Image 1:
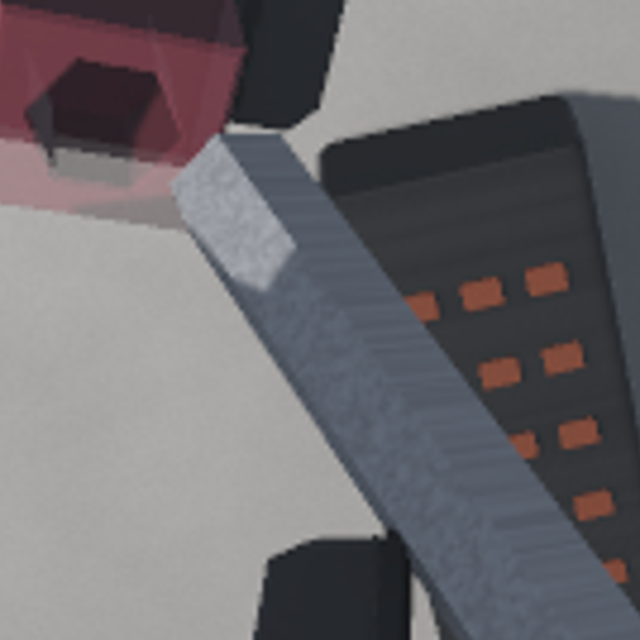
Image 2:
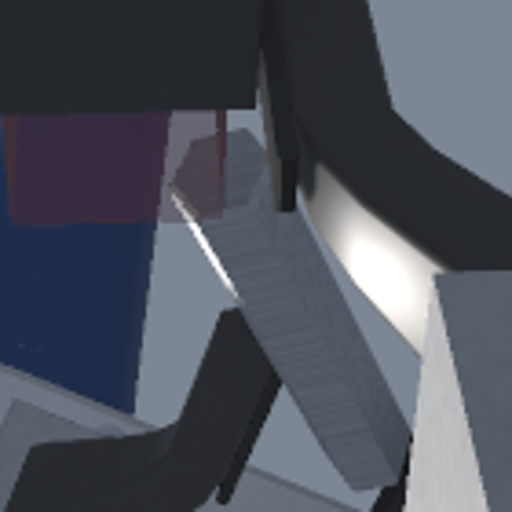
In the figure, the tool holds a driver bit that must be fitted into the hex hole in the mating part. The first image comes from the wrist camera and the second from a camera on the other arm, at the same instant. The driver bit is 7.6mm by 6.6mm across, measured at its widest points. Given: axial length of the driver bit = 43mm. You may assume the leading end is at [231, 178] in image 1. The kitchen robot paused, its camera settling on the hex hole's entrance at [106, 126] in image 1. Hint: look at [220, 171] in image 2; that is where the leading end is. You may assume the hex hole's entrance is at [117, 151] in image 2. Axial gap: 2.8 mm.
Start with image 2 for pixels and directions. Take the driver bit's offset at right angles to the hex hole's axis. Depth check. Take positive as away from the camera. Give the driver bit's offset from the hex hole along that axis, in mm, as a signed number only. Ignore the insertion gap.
+0.8

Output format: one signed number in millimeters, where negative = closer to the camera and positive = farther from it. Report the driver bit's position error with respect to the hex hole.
0.8

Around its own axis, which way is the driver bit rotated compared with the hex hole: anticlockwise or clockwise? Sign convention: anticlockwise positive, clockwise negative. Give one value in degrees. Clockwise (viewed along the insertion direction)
1

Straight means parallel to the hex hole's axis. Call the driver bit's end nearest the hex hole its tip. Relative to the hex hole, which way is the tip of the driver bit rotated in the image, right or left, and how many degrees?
Left, 19 degrees

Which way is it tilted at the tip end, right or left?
left

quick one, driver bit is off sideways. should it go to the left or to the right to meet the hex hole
to the left

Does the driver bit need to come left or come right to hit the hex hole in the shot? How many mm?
Left, 6.7 mm

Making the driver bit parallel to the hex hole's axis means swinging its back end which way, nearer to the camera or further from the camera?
Nearer
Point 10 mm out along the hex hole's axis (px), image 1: [114, 212]
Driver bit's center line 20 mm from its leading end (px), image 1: [391, 406]
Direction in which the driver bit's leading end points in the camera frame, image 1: [-0.53, -0.60, 0.60]
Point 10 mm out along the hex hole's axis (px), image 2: [119, 250]
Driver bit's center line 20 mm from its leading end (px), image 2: [300, 318]
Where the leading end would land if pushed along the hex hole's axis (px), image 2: [221, 142]
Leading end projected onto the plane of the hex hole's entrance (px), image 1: [226, 155]

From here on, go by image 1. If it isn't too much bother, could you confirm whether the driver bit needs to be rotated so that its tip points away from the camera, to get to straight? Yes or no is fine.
Yes

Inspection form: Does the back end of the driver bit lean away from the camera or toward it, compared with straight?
The back end leans 12° away from the camera.
